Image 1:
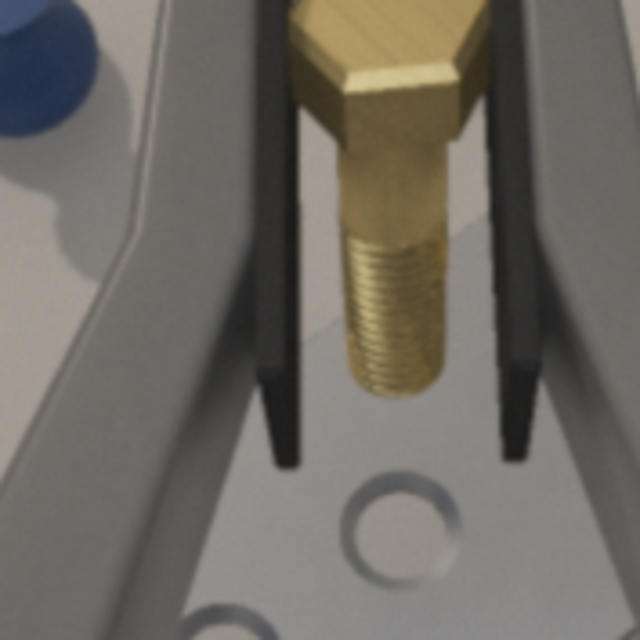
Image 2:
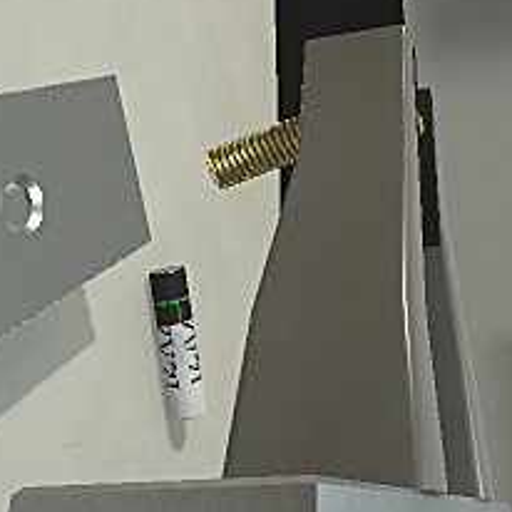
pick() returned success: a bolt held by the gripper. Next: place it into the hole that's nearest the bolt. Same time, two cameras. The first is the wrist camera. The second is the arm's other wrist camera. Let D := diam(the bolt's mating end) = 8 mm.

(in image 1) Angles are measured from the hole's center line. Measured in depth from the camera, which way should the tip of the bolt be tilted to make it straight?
Away from the camera
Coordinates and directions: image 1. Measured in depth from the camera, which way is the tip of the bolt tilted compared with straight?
Toward the camera
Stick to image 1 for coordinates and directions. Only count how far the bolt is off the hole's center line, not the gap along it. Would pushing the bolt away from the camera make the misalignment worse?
Yes
